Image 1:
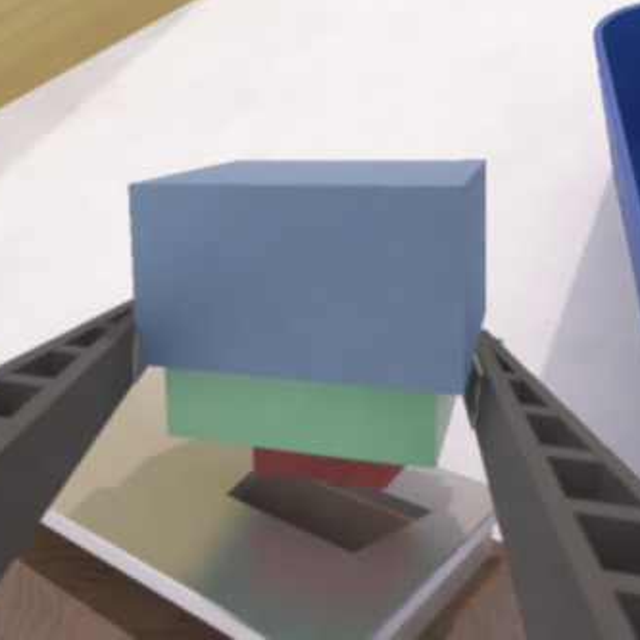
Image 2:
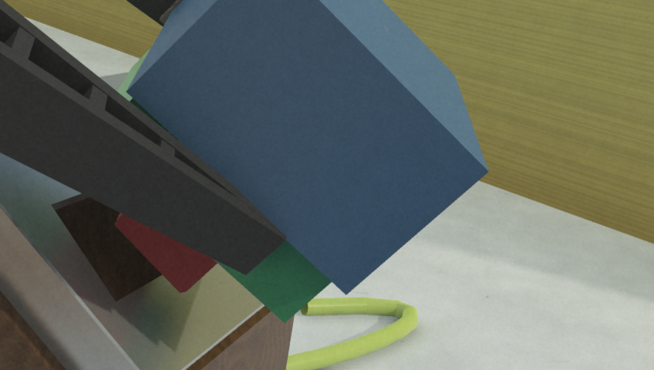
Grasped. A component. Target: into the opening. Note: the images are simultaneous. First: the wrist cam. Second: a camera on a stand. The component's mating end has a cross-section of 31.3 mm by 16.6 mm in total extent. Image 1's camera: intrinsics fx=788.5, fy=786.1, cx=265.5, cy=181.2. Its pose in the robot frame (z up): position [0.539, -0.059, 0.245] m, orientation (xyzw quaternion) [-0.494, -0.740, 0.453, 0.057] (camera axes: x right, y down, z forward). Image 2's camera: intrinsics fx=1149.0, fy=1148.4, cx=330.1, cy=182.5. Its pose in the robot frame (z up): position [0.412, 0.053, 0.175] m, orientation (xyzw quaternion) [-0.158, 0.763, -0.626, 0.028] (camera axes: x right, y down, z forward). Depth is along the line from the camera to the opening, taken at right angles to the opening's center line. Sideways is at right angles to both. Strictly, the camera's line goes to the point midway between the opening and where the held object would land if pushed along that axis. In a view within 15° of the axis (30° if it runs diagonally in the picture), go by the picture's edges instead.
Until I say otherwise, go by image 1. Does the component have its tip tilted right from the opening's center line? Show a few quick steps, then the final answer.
Tip at (330, 461)
50 mm back along its center line: (324, 195)
If it were straight, that would be at (341, 196)
The difference has a component of 16.5 px left
At about 5.62 px/mm, that's 16.5 / 5.62 = 2.9 mm
Its back end leans asin(2.9 / 50) = 3° that way, so its tip points right
Answer: yes

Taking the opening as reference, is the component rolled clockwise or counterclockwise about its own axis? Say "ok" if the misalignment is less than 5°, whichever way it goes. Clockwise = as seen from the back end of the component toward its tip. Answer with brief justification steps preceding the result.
Across its tip, its midline runs from (256, 452) to (409, 471)
Matched to the opening, that would run from (268, 442) to (400, 483)
So it's rolled about 19° counterclockwise
Answer: counterclockwise

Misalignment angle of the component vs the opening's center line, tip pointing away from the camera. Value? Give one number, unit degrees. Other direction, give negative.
-1

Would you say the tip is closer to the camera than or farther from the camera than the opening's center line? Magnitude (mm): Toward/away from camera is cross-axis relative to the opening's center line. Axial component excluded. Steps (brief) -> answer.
Image 1: tip at (330, 461), opening at (318, 498)
Image 2: tip at (158, 227), opening at (124, 233)
Let g be the gap along the axis, d the offset away from image 1's camera, and s the offset to the right in image 1
s ≈ 1.9 mm
In image 1 it looks 6.6 mm out along the axis: 0.87 g + 0.49 d = 6.6
In image 2 it looks 3.4 mm across the axis (down is positive): 0.91 d + 0.41 s = 3.4
Solving: g = 6.0 mm, d = 2.9 mm
Answer: 2.9 mm farther

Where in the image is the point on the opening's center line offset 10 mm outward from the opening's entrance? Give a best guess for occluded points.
(320, 447)

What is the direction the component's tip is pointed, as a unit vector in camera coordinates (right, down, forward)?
[0.03, 0.99, 0.10]

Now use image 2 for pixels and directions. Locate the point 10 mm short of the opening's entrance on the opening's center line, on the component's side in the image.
(160, 199)

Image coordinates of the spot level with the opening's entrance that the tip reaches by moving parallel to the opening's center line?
(136, 247)

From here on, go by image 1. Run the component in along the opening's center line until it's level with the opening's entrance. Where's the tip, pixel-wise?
(329, 491)

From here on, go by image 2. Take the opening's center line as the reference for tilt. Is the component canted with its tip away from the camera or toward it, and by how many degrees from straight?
Tip toward the camera, 4°

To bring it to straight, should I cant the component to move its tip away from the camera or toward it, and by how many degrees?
Tip away from the camera, 4°
